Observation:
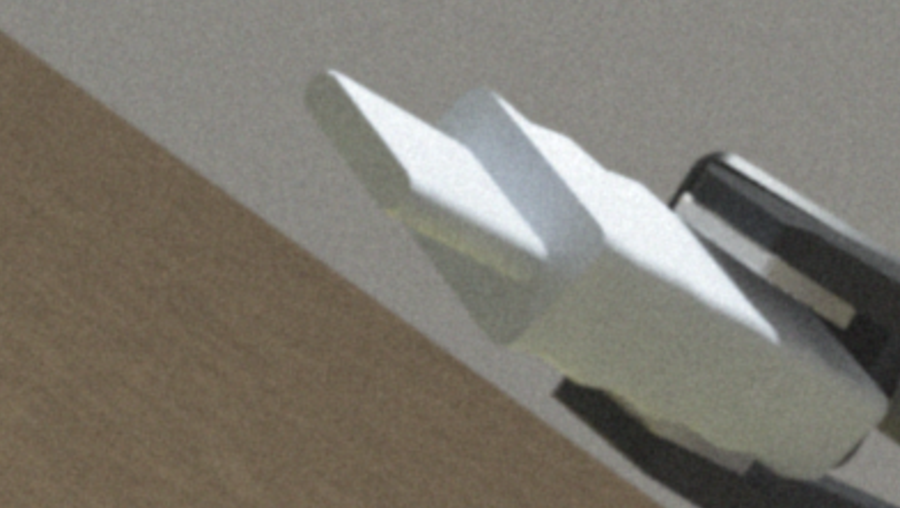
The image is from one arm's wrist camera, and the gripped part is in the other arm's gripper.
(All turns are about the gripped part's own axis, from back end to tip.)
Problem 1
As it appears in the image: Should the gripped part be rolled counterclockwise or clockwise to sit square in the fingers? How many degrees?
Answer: 12° counterclockwise
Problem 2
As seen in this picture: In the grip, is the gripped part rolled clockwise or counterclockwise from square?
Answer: Clockwise
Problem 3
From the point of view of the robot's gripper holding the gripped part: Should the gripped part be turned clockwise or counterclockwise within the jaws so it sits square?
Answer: Clockwise
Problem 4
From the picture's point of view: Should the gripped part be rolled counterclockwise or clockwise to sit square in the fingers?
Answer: Counterclockwise
